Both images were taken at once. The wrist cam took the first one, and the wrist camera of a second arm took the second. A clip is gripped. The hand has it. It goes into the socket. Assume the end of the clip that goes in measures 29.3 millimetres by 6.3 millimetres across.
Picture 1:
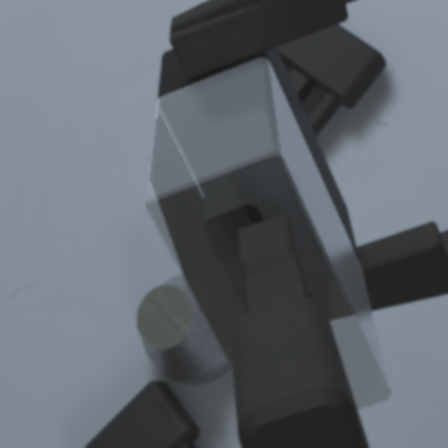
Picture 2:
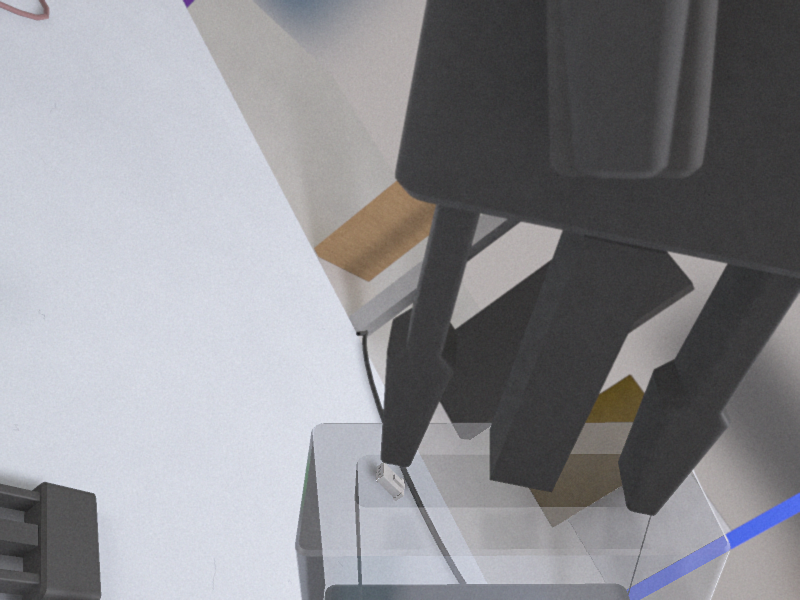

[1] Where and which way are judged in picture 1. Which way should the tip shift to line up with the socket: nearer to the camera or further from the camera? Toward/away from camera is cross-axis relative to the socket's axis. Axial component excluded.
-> further
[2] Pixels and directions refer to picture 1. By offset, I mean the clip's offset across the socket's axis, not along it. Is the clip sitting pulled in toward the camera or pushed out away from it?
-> Pulled in toward the camera, 1 mm.
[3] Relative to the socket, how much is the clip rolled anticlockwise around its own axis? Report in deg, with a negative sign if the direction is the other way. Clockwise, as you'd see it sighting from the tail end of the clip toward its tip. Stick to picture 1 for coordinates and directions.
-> -6.0
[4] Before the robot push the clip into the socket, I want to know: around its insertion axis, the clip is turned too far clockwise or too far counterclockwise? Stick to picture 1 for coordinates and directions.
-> Too far clockwise
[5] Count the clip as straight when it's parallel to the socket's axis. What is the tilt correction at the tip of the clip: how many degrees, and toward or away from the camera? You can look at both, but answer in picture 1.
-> 10.5° toward the camera
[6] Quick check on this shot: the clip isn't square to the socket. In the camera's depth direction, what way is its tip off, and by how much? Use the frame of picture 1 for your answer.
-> Away from the camera, 10.5°
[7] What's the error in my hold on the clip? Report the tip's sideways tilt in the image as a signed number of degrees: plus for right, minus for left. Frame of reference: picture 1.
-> -2.2°
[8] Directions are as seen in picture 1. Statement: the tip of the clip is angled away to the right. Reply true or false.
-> false
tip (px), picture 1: (293, 318)
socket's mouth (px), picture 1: (273, 305)
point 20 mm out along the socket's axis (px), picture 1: (284, 419)
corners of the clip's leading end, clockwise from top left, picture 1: (236, 229), (286, 213), (347, 404), (299, 420)
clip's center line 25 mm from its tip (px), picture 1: (317, 438)
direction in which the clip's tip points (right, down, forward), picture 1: [-0.06, -0.17, 0.98]
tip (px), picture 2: (518, 463)
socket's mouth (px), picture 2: (502, 479)
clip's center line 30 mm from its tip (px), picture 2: (633, 188)
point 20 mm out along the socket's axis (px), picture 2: (521, 317)
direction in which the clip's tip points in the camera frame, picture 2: [-0.17, 0.78, 0.60]
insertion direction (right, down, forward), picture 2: [0.00, 0.85, 0.53]
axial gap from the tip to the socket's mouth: 5 mm
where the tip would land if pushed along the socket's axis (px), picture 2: (513, 498)
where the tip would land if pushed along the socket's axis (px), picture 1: (290, 294)
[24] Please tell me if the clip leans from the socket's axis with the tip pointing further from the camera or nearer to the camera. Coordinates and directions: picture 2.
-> further
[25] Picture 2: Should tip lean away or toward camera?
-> toward
